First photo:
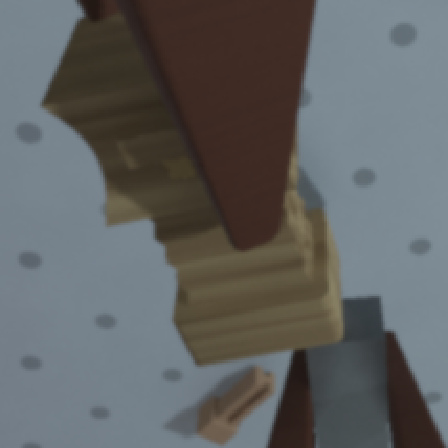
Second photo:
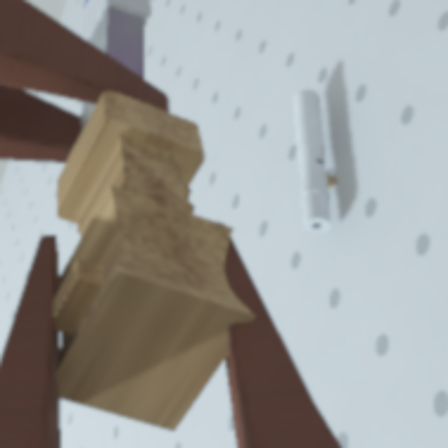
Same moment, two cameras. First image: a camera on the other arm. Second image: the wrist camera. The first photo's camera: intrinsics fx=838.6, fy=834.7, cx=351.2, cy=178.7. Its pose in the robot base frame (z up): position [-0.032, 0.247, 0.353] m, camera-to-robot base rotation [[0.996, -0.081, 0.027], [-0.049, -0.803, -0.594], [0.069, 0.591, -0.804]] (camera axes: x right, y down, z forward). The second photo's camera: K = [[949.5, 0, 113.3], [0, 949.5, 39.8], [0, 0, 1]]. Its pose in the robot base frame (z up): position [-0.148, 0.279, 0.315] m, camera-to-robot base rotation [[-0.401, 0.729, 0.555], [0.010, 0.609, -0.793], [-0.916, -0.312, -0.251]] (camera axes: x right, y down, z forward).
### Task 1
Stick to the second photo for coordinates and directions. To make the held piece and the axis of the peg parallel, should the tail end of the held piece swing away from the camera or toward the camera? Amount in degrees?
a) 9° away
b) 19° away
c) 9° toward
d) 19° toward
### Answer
a
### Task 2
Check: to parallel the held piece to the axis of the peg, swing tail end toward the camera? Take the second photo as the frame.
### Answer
No
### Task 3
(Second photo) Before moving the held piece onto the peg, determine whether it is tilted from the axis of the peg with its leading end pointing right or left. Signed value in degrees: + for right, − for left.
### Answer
-4
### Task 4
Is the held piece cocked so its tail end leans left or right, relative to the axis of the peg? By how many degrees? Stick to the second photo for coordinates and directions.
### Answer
4° right
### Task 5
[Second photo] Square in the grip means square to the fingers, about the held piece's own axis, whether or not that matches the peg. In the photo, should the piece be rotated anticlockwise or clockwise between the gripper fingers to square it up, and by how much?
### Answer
It should be rotated 29° anticlockwise between the fingers.
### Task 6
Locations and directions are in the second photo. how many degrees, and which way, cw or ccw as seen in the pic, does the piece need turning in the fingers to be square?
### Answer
29° ccw
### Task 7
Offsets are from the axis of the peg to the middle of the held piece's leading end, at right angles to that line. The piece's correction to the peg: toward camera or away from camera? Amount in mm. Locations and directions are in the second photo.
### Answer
Away from camera, 10.2 mm.
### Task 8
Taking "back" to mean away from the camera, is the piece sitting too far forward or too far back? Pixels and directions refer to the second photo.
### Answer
too far forward
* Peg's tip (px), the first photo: (343, 319)
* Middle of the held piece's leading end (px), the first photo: (270, 307)
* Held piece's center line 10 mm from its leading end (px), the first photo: (250, 260)
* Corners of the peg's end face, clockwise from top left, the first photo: (303, 301), (380, 295), (385, 338), (305, 344)
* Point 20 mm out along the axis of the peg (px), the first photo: (336, 222)
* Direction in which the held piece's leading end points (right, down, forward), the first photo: [0.21, 0.76, 0.62]
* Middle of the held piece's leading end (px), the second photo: (126, 154)
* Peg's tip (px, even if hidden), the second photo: (108, 174)
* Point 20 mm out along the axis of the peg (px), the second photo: (104, 258)
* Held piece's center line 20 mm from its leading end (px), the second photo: (134, 227)
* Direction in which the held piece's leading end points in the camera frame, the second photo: [-0.05, -0.47, 0.88]
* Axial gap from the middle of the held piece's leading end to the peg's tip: 5.1 mm
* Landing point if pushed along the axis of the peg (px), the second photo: (127, 134)
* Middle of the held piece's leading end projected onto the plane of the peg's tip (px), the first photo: (273, 330)
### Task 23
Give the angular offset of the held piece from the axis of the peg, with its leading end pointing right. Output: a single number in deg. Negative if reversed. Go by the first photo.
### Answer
10
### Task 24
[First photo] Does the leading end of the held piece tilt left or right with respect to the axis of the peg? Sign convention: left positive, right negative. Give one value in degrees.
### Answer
-10
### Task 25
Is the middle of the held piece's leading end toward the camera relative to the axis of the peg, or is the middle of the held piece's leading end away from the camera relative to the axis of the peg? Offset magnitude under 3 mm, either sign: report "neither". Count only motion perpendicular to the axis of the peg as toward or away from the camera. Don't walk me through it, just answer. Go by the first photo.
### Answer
neither
